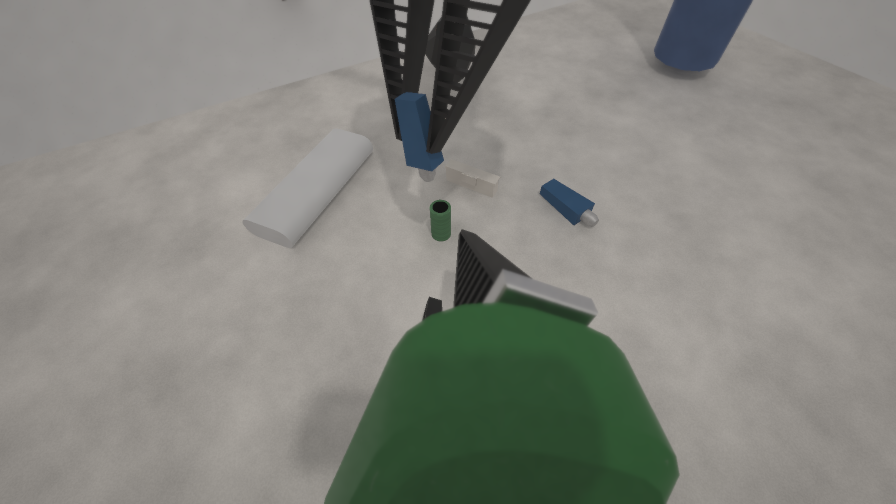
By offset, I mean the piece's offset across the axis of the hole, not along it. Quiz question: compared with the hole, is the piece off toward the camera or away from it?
Toward it
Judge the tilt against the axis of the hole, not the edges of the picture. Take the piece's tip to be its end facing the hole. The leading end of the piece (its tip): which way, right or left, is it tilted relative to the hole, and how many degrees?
Right, 8°
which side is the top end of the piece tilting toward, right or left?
left
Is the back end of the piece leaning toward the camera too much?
No
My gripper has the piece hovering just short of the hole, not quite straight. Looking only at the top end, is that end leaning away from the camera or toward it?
Away from the camera.
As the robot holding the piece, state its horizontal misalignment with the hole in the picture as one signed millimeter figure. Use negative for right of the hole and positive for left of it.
+5.9 mm
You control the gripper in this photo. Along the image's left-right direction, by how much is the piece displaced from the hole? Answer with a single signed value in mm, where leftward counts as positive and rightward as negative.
+5.9 mm
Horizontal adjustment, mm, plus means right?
5.9 mm
